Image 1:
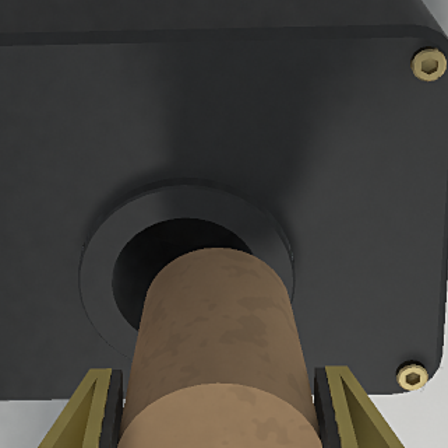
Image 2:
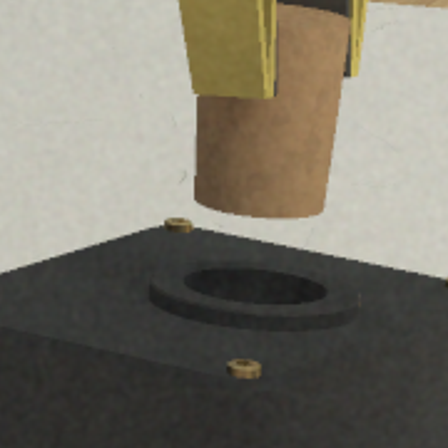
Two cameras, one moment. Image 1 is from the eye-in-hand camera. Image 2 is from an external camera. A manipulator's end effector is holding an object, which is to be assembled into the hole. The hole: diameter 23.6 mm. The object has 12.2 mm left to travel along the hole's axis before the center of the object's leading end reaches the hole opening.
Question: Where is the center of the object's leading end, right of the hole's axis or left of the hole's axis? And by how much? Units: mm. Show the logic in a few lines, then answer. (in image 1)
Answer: Leading end at (217, 312), hole at (186, 284)
Gap along the axis ≈ 12.2 mm
Pushed straight in, it lands at (216, 266)
Its miss has a component of 29.9 px right
Scale that way ≈ 6.36 px/mm
Offset = 29.9 / 6.36 = 4.7 mm
Answer: right, 4.7 mm

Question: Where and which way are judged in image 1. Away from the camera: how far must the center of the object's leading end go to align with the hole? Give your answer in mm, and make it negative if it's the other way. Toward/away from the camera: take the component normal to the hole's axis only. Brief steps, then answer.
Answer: Image 1: leading end at (217, 312), hole at (186, 284)
Image 2: leading end at (259, 203), hole at (255, 286)
Let g be the gap along the axis, d the offset away from image 1's camera, and s the offset to the right in image 1
s ≈ 4.7 mm
In image 1 it looks 3.8 mm out along the axis: 0.54 g + 0.84 d - 0.02 s = 3.8
In image 2 it looks 13.2 mm out along the axis: 0.97 g - 0.11 d + 0.2 s = 13.2
Solving: g = 12.3 mm, d = -3.3 mm
Answer: 3.3
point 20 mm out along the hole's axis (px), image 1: (183, 365)
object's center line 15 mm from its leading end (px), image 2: (267, 113)
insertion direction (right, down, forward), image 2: [-0.09, 1.00, 0.03]
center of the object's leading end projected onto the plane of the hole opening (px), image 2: (252, 277)
